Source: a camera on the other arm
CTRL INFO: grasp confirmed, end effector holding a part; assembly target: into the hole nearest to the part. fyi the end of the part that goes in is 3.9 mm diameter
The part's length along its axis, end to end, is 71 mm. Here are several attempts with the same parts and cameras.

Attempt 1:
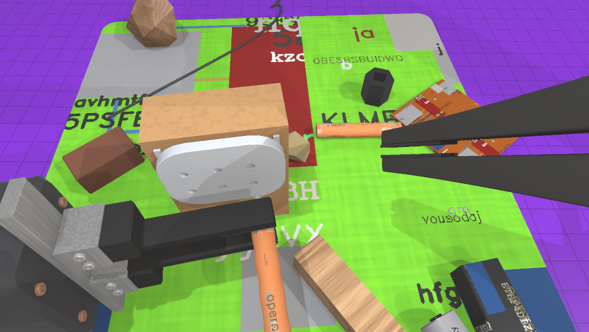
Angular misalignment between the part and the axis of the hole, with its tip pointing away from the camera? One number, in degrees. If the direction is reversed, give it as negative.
-4
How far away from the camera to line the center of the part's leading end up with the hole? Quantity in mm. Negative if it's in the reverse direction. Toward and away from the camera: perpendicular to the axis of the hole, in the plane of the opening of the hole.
1
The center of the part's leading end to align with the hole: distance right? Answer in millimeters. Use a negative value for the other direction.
-1
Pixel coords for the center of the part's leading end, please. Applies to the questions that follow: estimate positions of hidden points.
(257, 195)
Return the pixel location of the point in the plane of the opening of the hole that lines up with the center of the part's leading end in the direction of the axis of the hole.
(255, 182)

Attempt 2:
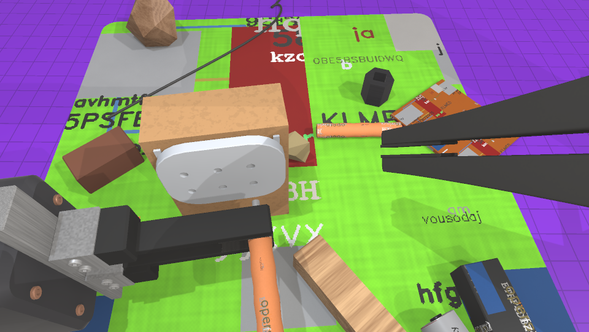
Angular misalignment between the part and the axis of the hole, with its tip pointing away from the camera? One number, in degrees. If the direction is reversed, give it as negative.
0
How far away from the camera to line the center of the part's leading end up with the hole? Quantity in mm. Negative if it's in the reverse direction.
0
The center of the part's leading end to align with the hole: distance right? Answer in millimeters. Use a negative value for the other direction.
0
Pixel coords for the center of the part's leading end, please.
(255, 201)
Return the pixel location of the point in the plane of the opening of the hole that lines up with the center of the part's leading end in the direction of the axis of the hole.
(253, 183)

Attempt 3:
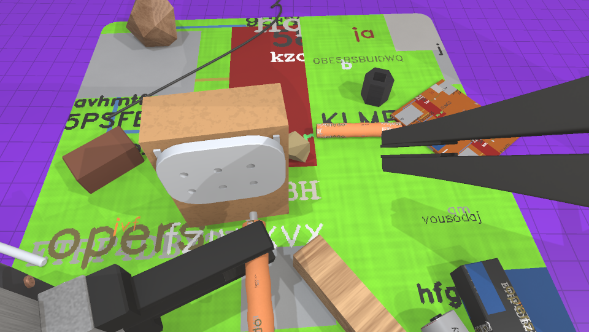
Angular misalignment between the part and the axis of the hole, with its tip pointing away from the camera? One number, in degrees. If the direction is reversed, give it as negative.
-2
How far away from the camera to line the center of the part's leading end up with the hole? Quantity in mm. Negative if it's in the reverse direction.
0
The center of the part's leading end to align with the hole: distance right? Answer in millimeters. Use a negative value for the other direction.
2
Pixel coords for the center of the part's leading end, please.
(253, 212)
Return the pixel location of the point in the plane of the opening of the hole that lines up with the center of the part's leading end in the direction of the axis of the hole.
(250, 183)

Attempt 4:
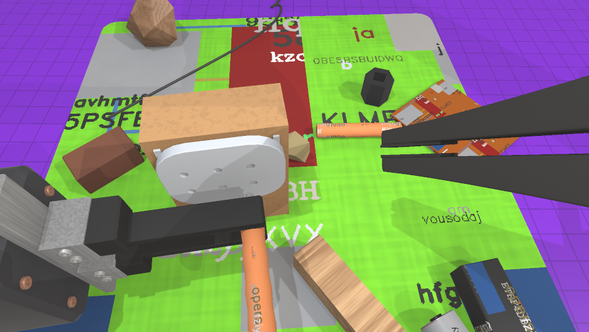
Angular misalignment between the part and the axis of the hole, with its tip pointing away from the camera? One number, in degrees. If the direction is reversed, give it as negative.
5
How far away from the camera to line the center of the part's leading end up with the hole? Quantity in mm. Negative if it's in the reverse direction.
1
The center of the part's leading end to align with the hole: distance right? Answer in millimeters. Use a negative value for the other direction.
3
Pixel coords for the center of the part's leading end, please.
(249, 194)
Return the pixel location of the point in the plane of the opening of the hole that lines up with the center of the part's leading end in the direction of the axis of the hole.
(248, 182)
